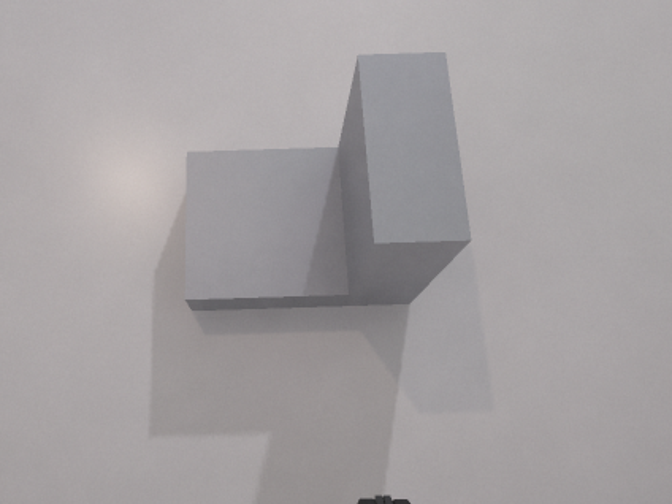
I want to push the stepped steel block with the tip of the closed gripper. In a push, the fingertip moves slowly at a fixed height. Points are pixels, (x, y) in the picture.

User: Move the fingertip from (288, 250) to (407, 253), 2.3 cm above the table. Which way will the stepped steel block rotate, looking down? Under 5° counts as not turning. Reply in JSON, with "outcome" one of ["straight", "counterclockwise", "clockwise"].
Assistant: {"outcome": "counterclockwise"}

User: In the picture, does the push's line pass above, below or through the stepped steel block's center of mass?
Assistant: Below it

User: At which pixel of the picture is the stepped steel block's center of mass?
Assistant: (339, 209)

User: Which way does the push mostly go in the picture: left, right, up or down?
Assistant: right
